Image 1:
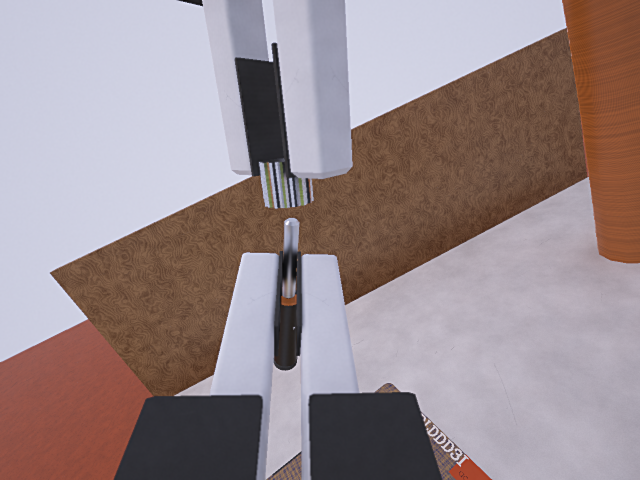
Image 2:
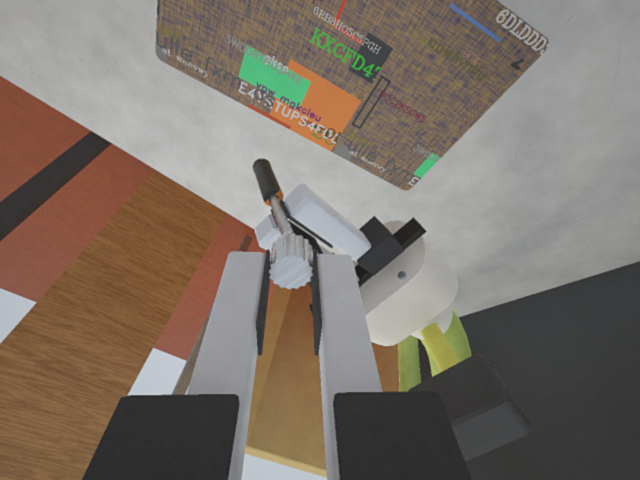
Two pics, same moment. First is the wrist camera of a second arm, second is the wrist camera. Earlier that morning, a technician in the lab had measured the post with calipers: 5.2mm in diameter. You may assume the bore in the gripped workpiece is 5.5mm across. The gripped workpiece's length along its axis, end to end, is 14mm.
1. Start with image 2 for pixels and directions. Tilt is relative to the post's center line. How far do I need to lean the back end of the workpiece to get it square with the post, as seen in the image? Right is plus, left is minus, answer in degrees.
13°

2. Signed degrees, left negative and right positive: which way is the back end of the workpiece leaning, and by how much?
-13°

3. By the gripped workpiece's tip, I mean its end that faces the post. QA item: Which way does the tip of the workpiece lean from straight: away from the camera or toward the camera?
The tip leans 6° away from the camera.

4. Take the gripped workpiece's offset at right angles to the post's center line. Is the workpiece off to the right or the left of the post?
It's off to the left.

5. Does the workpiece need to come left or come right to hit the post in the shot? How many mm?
Right, 1 mm

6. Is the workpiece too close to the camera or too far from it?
Too far
